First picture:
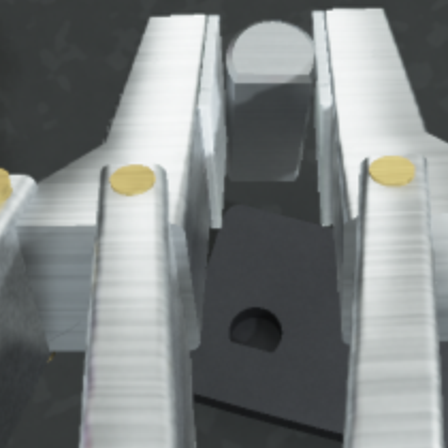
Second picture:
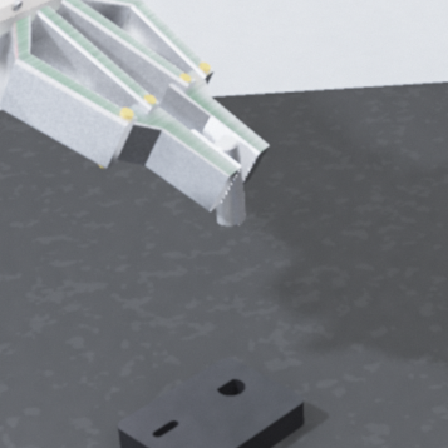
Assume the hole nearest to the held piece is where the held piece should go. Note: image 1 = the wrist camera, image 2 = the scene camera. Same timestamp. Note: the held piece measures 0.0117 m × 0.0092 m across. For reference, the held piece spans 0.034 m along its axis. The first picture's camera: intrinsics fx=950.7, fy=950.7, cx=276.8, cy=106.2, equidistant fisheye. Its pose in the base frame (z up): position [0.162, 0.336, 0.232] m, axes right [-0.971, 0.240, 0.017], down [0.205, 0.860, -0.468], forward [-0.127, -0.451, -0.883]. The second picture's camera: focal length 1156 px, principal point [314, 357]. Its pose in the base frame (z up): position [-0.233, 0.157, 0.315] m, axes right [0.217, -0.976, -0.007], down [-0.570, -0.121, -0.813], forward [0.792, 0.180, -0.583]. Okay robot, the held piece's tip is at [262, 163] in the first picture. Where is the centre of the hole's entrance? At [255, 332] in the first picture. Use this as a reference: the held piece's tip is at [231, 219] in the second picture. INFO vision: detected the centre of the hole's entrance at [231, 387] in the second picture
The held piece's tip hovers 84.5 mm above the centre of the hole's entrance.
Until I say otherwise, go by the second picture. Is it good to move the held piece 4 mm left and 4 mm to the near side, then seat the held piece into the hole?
Not yet. That move goes the wrong way. Swing the held piece's rear end 2 degrees right, pivoting on its tip. Turn it 17 degrees clockwise, as seen from its rear end. Shift the held piece 4 mm left and 4 mm to the far side. Then guide it straight in.
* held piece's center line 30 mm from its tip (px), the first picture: [271, 70]
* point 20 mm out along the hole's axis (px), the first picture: [255, 309]
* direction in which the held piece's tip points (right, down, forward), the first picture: [-0.05, 0.45, 0.89]
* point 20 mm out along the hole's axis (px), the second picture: [228, 349]
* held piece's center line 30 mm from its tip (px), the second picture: [224, 150]
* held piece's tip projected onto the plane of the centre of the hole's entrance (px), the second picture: [240, 392]
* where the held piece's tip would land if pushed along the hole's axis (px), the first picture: [261, 310]
